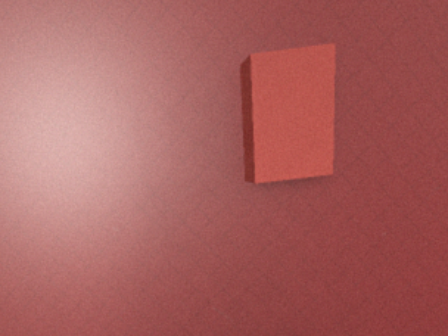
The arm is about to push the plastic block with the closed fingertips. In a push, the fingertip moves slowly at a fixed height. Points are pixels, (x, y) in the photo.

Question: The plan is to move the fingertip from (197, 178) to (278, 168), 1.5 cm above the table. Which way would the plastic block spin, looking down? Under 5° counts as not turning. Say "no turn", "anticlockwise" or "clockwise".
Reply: anticlockwise

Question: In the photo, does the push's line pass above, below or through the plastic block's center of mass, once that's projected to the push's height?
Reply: Below it

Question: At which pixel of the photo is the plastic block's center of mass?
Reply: (285, 118)

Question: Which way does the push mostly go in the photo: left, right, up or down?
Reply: right
